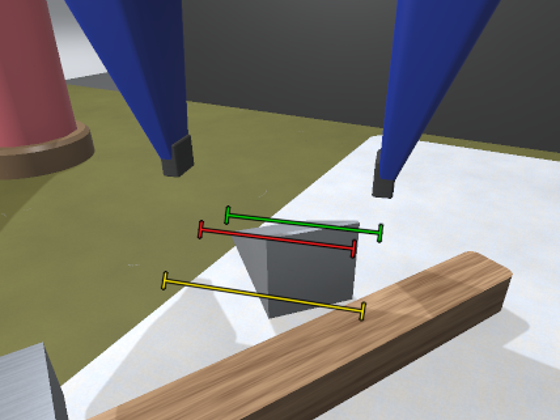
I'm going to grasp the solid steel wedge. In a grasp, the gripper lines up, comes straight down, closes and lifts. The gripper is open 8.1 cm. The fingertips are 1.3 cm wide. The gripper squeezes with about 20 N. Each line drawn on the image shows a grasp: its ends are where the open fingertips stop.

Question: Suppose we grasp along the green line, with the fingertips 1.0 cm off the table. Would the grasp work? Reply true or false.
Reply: false
